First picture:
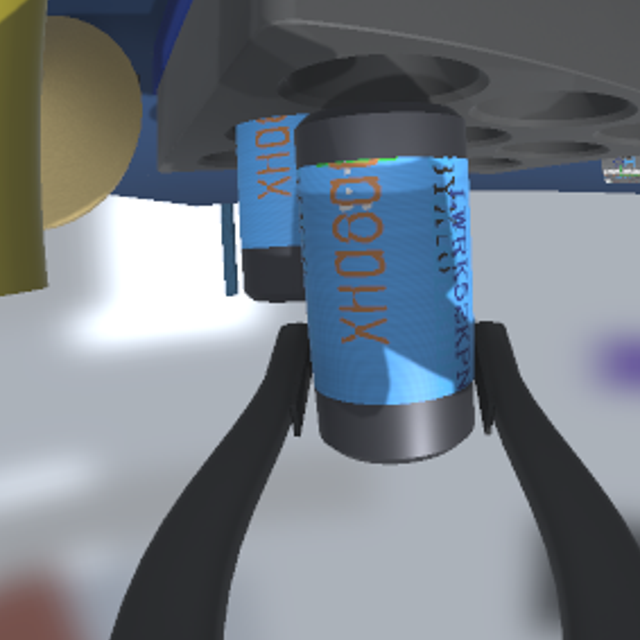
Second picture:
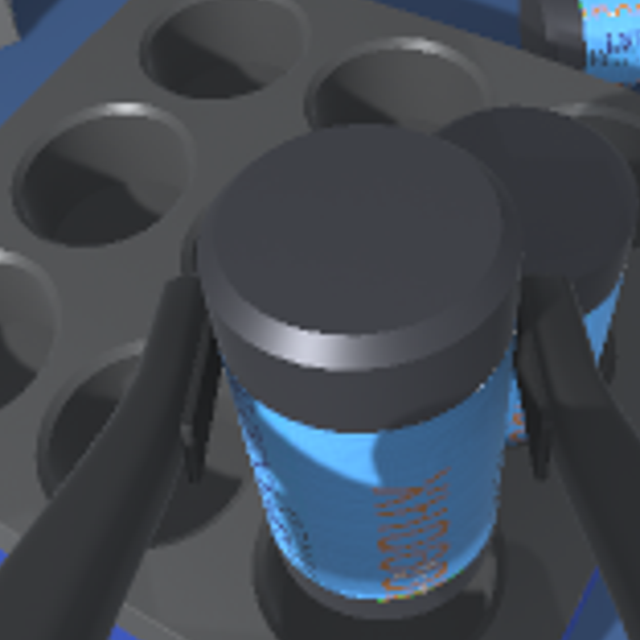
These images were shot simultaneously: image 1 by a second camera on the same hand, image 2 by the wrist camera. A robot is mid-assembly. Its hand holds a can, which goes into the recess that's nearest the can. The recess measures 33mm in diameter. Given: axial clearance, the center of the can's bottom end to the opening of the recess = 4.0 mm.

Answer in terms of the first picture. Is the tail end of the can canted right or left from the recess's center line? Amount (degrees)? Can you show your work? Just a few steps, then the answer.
Leading end at (378,114)
50 mm back along its center line: (394,384)
If it were straight, that would be at (390,390)
The difference has a component of 4.7 px right
At about 5.36 px/mm, that's 4.7 / 5.36 = 0.9 mm
Its tail end leans asin(0.9 / 50) = 1° that way, so its leading end points left
Answer: Right, 1 degree
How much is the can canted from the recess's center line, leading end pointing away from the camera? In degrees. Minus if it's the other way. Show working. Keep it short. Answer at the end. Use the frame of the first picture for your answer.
If it were straight, the can would be seen about 77° from end-on
It's seen about 82° from end-on
Its tail end leans 82 - 77 = 5° farther from the camera, so its leading end points closer to the camera
Answer: -5
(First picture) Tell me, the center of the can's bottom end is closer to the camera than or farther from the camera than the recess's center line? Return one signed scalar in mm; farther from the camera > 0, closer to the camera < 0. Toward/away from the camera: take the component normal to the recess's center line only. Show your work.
The first picture: leading end at (378,114), recess at (383,86)
The second picture: leading end at (385,523), recess at (379,561)
Let g be the gap along the axis, d the offset away from the first picture's camera, and s the offset to the right in the first picture
s ≈ -0.9 mm
In the first picture it looks 5.0 mm out along the axis: 0.96 g + 0.27 d = 5.0
In the second picture it looks 5.2 mm out along the axis: 0.35 g + 0.93 d + 0.08 s = 5.2
Solving: g = 4.0 mm, d = 4.1 mm
Answer: 4.1
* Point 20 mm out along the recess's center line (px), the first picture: (387,201)
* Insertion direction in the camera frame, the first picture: [-0.04, -0.98, -0.19]
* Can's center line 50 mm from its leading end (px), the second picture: (363,291)
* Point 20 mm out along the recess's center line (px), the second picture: (374,505)
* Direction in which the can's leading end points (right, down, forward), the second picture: [0.05, 0.62, 0.79]
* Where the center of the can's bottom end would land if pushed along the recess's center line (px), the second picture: (385,534)
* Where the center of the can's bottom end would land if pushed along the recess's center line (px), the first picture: (378,93)
